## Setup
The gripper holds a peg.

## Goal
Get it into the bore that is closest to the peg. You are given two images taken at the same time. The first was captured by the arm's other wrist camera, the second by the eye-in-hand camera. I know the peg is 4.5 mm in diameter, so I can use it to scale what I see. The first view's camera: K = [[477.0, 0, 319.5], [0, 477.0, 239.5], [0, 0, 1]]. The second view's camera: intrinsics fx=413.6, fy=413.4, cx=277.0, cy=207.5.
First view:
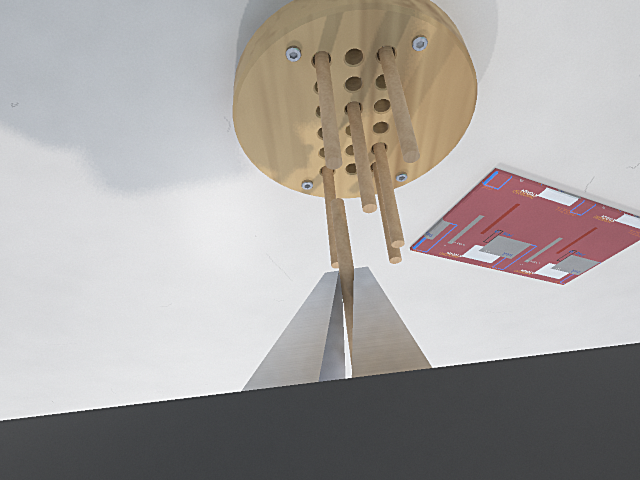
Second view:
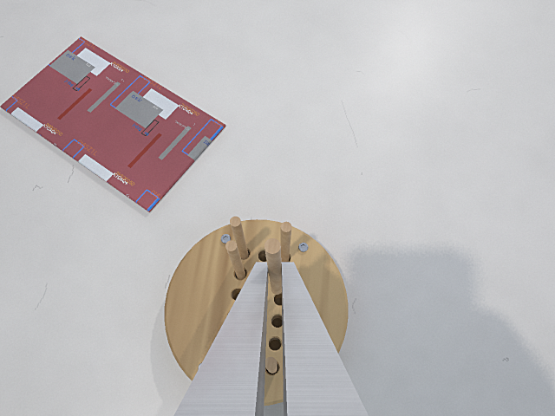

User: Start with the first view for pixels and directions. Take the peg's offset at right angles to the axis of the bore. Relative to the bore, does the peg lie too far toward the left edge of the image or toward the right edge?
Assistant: It lies too far toward the right edge.
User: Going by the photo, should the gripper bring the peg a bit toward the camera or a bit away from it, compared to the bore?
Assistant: A bit away from the camera, 2 mm.
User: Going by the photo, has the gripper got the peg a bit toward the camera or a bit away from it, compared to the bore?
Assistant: A bit toward the camera, 2 mm.
